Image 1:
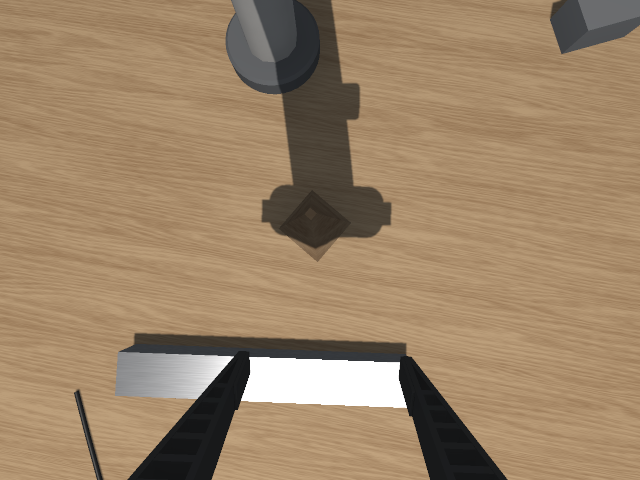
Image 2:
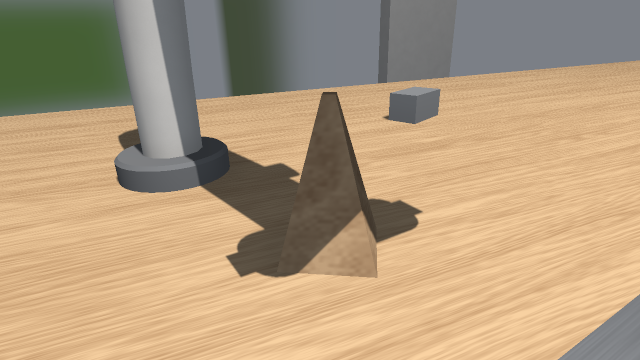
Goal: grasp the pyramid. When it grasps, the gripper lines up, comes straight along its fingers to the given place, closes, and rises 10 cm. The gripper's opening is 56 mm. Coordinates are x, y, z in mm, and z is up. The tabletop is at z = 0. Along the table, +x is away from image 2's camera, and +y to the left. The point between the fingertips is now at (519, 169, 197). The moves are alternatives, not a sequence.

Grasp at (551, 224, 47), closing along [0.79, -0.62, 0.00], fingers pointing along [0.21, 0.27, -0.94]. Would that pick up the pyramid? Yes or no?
No

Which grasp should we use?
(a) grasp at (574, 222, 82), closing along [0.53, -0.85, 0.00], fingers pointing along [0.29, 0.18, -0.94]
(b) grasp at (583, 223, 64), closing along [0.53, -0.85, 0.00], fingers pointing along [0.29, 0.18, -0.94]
(a)

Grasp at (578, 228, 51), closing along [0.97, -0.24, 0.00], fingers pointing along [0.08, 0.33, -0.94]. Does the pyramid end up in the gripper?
Yes

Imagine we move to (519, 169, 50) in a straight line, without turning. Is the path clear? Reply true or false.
true

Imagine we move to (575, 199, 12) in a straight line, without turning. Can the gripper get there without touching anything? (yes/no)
no

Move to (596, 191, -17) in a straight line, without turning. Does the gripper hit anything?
Yes
